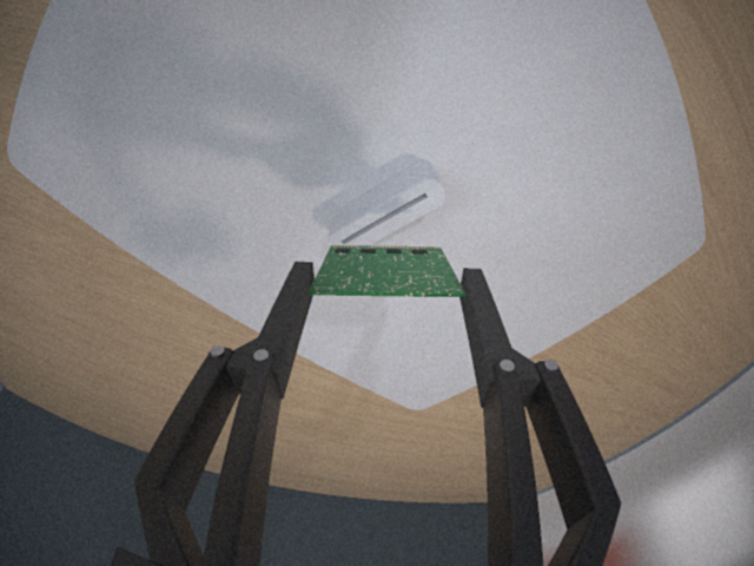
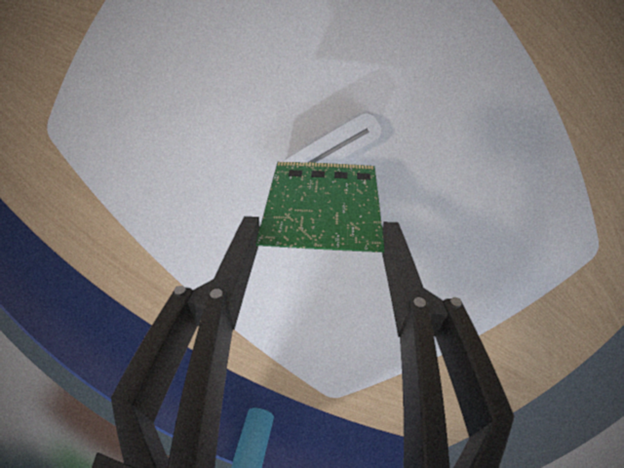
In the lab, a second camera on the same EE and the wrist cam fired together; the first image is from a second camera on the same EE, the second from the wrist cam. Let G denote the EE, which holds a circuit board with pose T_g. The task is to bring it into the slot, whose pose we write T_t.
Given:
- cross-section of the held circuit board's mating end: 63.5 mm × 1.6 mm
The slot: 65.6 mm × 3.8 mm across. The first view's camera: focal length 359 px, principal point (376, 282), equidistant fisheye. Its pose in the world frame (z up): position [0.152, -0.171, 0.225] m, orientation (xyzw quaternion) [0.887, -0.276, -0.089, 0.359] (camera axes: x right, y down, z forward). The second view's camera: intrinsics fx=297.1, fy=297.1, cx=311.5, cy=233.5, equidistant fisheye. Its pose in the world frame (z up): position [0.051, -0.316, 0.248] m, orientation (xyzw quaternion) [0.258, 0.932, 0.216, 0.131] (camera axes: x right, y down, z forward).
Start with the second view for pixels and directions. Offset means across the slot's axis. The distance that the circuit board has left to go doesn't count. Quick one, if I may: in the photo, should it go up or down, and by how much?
Up, 1.4 mm
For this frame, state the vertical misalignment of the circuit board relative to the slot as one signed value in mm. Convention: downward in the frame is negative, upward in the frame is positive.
-1.4 mm
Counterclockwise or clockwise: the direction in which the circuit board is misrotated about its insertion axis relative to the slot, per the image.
clockwise
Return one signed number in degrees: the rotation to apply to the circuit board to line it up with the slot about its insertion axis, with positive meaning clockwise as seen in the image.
-34
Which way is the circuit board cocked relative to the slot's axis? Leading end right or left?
left
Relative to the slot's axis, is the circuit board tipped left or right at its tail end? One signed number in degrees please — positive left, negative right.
-3
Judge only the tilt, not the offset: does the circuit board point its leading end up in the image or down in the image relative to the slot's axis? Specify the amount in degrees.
22° up
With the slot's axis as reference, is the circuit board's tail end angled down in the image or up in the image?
down
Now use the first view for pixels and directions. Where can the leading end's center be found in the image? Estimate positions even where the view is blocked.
(385, 247)
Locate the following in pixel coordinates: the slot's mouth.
(382, 219)
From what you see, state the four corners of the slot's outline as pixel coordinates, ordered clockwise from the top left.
(340, 241), (425, 192), (428, 197), (343, 245)
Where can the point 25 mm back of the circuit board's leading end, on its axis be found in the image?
(386, 260)
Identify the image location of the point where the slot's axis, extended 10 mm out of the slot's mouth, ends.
(383, 228)
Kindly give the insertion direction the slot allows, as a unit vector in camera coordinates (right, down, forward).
[-0.04, -0.69, 0.73]
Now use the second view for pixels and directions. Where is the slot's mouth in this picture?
(329, 151)
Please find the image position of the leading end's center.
(325, 163)
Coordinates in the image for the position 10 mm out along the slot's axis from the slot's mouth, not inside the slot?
(328, 154)
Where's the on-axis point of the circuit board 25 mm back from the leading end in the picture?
(324, 189)
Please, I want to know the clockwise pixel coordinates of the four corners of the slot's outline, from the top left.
(292, 171), (367, 127), (369, 132), (295, 175)
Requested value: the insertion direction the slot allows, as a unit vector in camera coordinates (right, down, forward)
[0.13, -0.47, 0.87]
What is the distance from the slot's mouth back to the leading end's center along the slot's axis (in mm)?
30.8
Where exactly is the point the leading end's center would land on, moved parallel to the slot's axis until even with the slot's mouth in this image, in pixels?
(329, 153)
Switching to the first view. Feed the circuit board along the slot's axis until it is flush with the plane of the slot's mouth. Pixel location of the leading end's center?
(383, 217)
